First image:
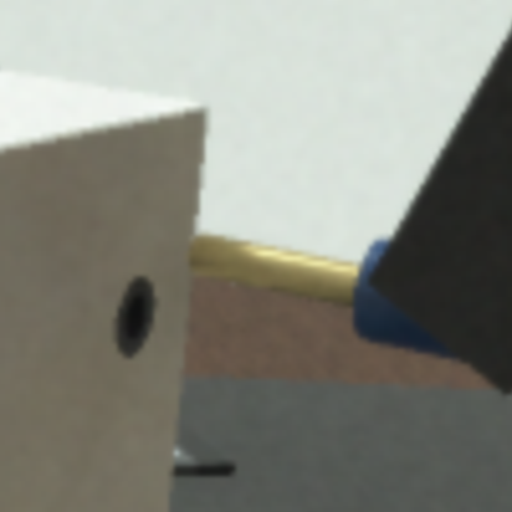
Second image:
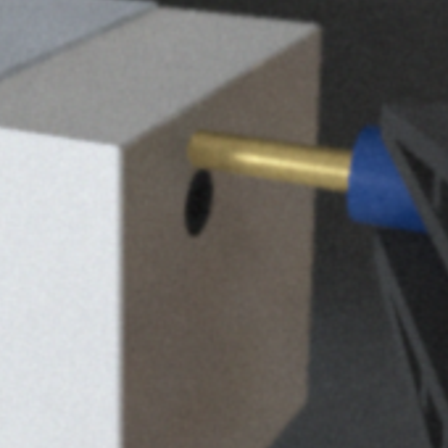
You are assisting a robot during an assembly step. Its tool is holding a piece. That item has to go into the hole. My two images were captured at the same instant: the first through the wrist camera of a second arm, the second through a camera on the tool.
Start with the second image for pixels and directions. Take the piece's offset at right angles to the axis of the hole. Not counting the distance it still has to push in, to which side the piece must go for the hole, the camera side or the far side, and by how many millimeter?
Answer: To the far side, 7.6 mm.
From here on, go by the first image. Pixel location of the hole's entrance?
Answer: [135, 316]
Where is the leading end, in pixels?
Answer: [194, 252]
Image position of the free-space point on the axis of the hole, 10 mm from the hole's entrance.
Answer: [234, 338]
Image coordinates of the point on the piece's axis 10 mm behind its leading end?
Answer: [292, 272]
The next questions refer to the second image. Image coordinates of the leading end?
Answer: [192, 147]
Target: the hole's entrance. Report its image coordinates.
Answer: [198, 202]
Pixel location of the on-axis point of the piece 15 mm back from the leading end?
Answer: [333, 168]
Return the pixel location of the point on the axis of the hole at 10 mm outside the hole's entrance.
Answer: [287, 217]
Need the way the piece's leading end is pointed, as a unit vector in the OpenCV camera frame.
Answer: [-0.89, -0.13, 0.44]
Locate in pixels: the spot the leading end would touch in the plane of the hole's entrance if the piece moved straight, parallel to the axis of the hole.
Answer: [179, 145]
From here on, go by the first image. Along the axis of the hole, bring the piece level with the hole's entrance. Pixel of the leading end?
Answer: [179, 249]
